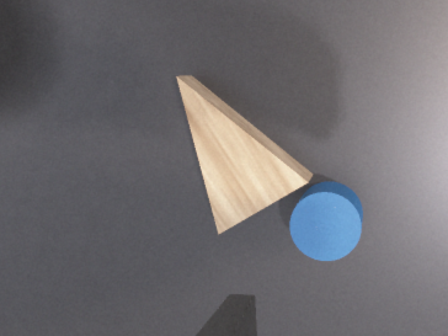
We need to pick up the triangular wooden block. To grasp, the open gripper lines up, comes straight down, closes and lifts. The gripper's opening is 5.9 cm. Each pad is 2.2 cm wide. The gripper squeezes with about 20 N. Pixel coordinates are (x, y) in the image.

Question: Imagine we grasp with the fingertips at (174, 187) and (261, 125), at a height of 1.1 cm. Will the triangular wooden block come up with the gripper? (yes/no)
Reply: yes
